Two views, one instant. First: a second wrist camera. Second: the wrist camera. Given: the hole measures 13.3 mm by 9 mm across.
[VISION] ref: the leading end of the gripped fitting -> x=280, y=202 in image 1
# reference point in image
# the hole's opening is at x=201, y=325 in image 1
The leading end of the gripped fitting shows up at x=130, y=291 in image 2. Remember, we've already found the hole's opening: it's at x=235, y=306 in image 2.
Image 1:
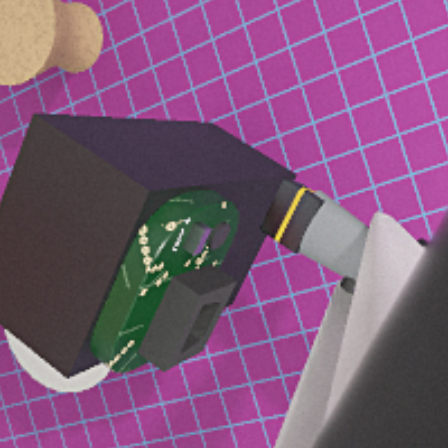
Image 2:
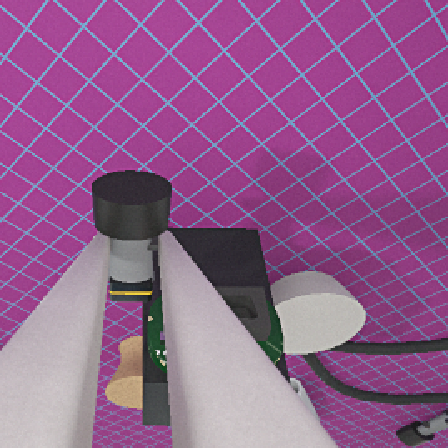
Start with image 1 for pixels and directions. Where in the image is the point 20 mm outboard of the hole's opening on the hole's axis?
x=272, y=376
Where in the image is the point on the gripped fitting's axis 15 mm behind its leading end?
x=336, y=239
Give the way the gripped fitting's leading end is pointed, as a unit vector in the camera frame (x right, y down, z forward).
[-0.81, -0.51, 0.30]
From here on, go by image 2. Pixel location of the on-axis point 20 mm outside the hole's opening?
x=247, y=264
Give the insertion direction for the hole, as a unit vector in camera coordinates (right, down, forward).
[0.00, 0.64, 0.77]
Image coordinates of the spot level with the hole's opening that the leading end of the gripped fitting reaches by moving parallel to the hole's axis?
x=130, y=296
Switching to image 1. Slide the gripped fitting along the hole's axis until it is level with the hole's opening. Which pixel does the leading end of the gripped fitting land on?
x=271, y=197
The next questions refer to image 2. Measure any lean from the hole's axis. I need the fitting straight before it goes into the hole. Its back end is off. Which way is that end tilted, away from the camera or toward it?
Toward the camera.
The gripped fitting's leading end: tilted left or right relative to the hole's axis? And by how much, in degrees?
0.5° left
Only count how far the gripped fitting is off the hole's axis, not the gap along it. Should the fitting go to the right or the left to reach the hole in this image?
The right
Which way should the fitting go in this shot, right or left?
It should go right.
